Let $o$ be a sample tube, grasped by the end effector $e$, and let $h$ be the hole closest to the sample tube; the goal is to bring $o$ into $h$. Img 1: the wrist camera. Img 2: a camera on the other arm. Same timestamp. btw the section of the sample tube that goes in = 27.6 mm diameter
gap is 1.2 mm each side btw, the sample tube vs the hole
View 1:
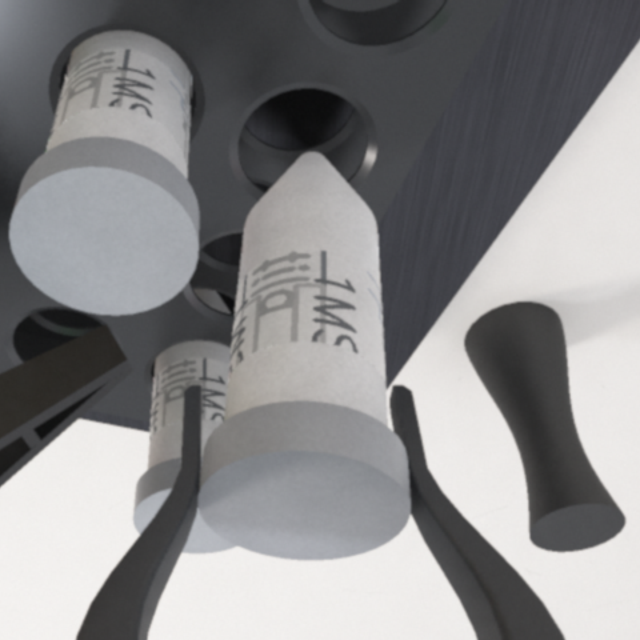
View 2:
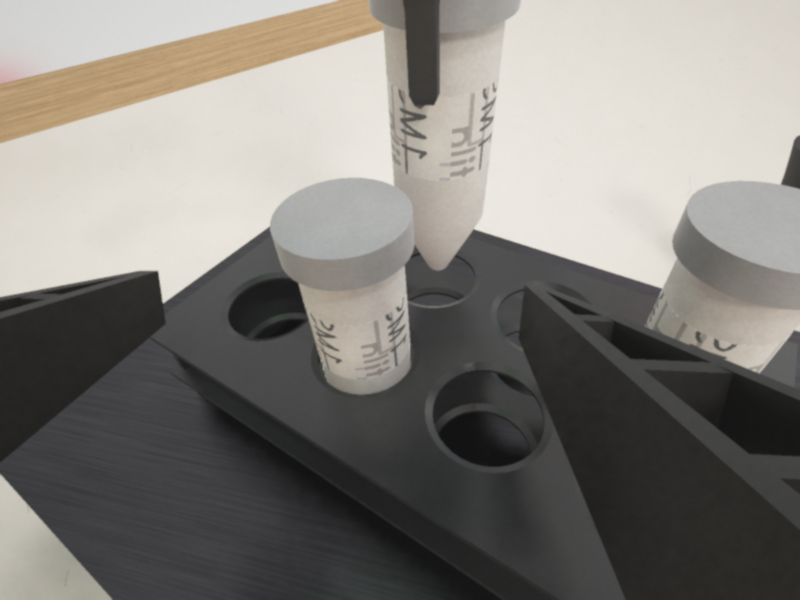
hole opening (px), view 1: [303, 151]
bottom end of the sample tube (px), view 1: [311, 164]
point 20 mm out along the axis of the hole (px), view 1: [309, 203]
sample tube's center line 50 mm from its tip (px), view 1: [307, 324]
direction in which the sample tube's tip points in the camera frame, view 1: [0.09, -0.77, 0.64]
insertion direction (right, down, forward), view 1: [0.00, -0.75, 0.67]
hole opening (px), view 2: [433, 274]
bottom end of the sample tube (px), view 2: [437, 263]
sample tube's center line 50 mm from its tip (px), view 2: [440, 133]
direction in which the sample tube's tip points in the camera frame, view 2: [0.05, 0.65, 0.76]
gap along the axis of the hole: 3.8 mm
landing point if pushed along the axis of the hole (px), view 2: [437, 271]
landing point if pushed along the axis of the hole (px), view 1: [310, 155]
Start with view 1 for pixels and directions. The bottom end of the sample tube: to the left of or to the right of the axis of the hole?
right
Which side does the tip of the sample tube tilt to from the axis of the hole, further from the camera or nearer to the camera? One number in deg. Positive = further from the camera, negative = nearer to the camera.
-1
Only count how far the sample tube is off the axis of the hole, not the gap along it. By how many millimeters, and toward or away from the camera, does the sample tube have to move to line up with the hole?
1.4 mm toward the camera.
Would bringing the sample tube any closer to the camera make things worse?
No
